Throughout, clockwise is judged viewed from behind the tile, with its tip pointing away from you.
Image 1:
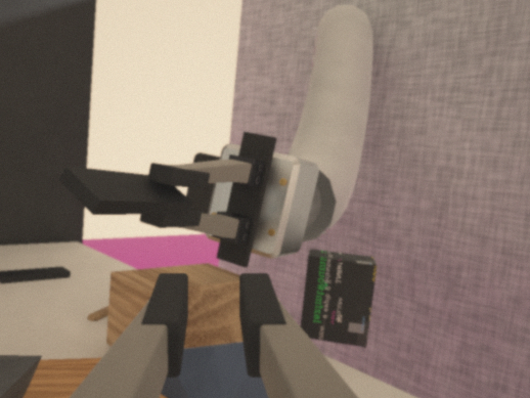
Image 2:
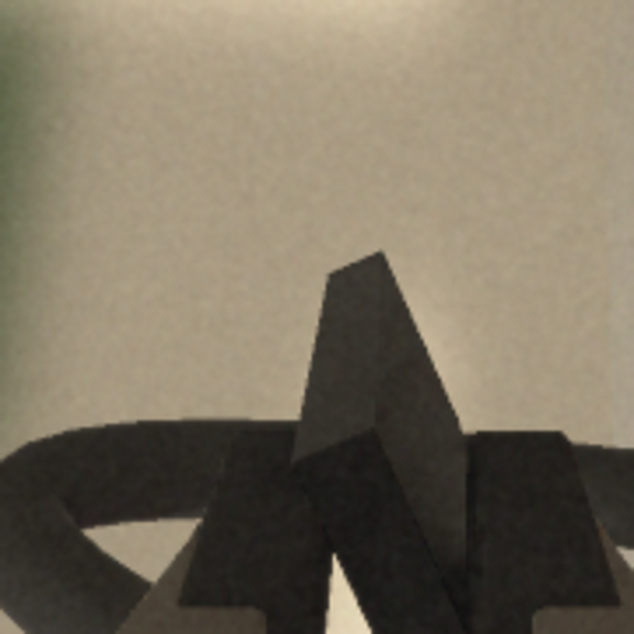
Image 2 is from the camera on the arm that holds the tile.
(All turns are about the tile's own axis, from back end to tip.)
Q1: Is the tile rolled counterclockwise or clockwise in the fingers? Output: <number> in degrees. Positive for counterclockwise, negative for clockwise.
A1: 24

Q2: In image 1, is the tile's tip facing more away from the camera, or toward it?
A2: toward

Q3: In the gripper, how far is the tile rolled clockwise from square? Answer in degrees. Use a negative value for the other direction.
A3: -24
